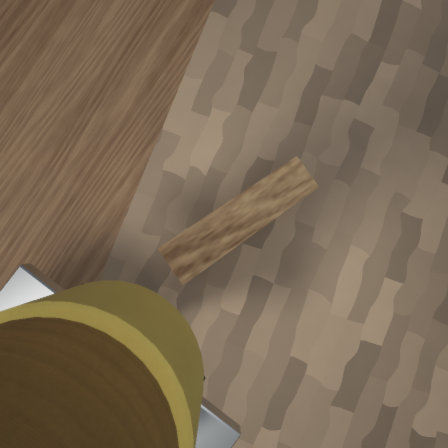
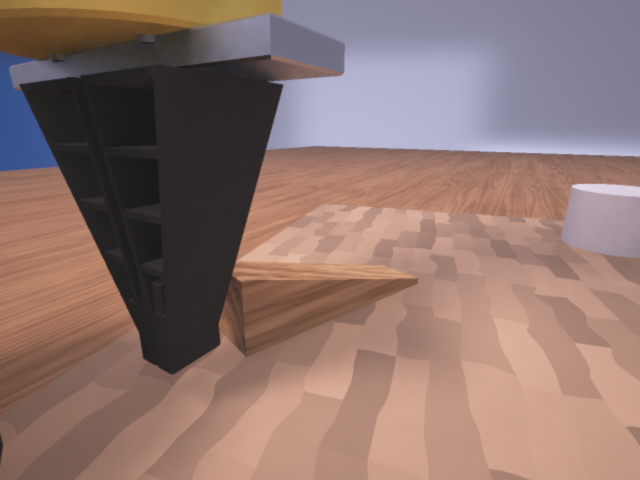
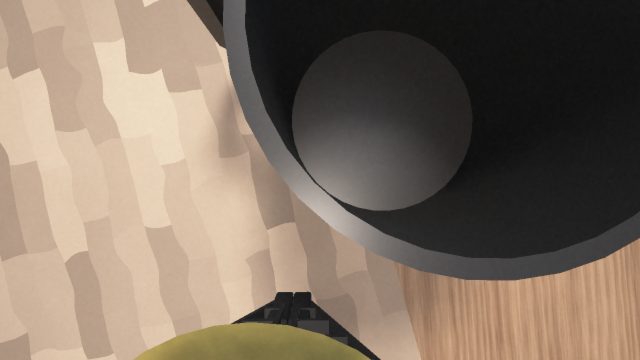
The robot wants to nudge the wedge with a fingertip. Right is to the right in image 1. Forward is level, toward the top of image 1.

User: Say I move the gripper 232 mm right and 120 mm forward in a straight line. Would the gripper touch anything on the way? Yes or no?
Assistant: Yes
